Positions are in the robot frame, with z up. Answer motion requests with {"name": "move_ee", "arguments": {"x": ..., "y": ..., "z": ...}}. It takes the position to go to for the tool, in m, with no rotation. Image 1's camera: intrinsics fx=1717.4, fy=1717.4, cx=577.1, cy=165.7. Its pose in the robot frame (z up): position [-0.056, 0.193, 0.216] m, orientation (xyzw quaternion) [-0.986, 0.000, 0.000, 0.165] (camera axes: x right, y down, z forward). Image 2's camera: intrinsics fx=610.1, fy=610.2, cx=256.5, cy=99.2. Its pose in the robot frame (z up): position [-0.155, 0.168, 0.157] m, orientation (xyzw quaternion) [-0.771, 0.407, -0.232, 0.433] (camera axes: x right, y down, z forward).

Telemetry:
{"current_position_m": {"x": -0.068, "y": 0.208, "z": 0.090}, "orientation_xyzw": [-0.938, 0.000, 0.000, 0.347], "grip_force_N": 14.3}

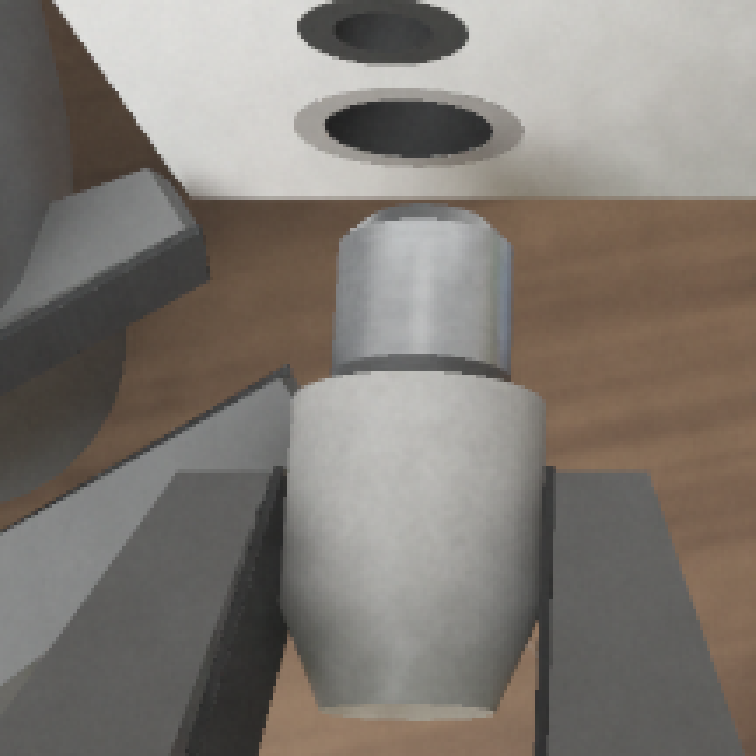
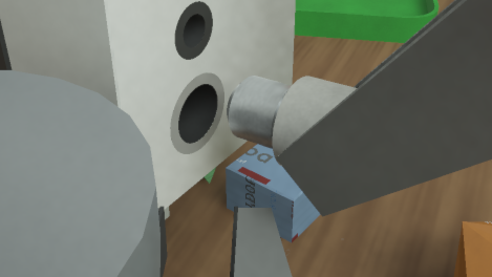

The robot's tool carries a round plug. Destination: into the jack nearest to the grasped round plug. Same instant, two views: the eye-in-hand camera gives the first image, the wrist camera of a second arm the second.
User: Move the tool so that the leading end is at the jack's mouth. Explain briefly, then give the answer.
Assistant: Now at {"x": -0.068, "y": 0.208, "z": 0.090}
Move by {"x": -0.002, "y": 0.010, "z": -0.005}
x: -0.068 - 0.002 = -0.070
y: 0.208 + 0.010 = 0.218
z: 0.090 - 0.005 = 0.085
Final answer: {"name": "move_ee", "arguments": {"x": -0.070, "y": 0.218, "z": 0.085}}
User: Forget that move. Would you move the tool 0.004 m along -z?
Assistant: {"name": "move_ee", "arguments": {"x": -0.068, "y": 0.208, "z": 0.086}}
